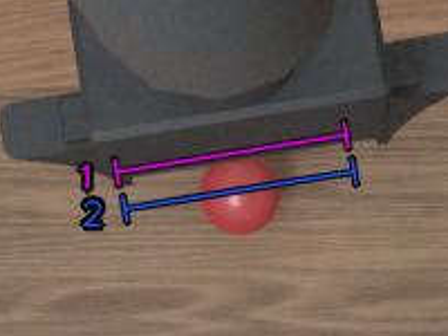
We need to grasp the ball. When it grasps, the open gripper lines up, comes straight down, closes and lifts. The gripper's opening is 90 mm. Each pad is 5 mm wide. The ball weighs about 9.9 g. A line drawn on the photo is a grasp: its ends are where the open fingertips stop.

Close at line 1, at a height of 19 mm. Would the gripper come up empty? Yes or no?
Yes
